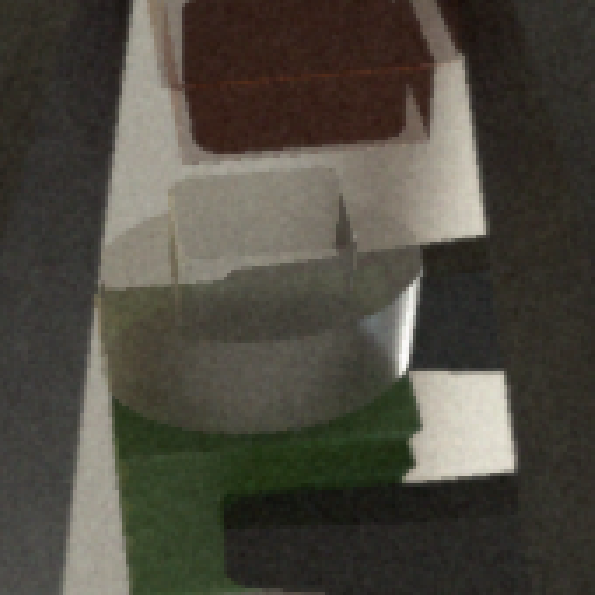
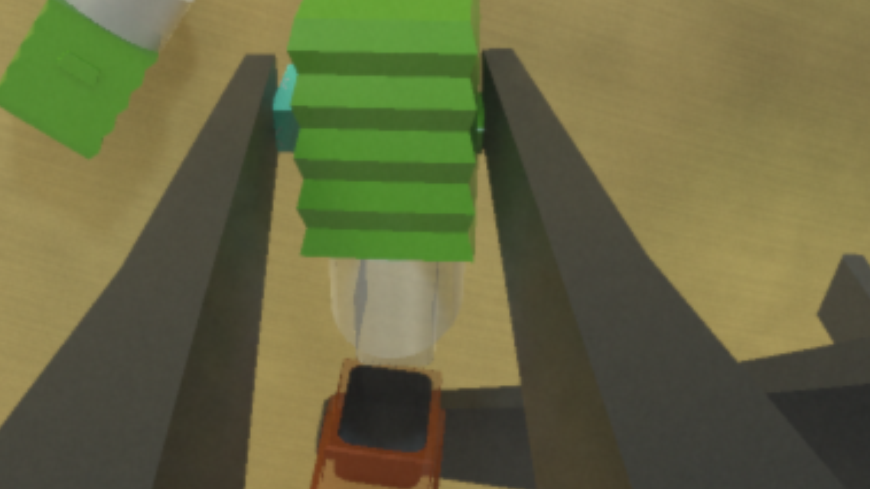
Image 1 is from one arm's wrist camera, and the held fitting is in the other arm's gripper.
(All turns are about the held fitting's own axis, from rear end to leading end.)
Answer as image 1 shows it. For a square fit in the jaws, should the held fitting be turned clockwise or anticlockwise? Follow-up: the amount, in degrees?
Clockwise, 6°
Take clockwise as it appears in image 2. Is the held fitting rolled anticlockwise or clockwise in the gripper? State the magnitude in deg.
Clockwise, 6°
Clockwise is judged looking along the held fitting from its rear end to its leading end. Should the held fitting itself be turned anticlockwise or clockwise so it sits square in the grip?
Anticlockwise
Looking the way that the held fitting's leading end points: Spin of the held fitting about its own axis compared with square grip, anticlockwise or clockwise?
Clockwise
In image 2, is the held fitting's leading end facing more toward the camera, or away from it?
Away
